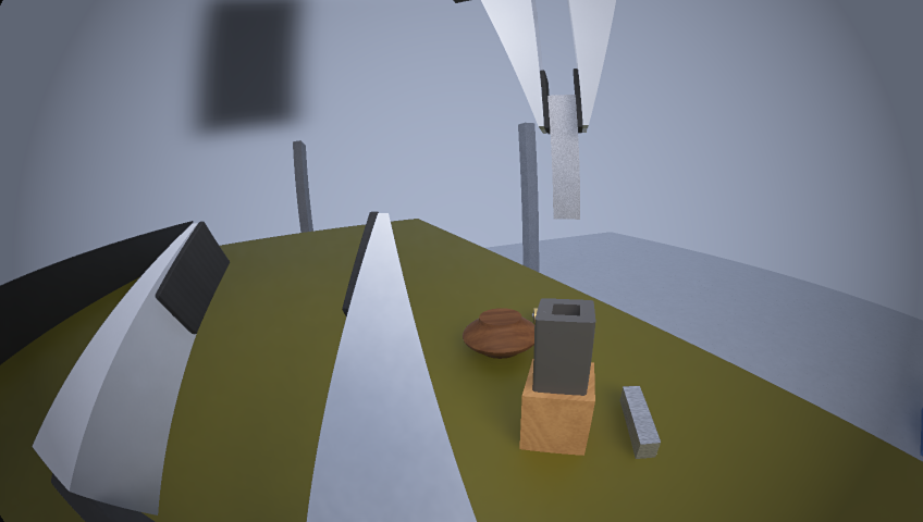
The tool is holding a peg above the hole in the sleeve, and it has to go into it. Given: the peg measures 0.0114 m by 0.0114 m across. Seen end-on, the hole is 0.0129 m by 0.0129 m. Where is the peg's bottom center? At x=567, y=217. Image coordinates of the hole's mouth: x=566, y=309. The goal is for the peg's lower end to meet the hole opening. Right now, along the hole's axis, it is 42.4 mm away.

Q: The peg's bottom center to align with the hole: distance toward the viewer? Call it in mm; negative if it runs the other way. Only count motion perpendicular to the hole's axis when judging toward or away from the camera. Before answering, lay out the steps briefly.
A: Bottom at x=567, y=217, hole at x=566, y=309
Gap along the axis ≈ 42.4 mm
Pushed straight in, it lands at x=565, y=309
Its miss has a component of 0.2 px away from the viewer
Scale that way ≈ 0.83 px/mm
Offset = 0.2 / 0.83 = 0.2 mm
Answer: 0.2
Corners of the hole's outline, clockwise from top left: x=553, y=303, x=580, y=304, x=580, y=315, x=551, y=314
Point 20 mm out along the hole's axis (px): x=567, y=267
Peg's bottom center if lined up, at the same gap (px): x=568, y=217
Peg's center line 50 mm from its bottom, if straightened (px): x=562, y=102
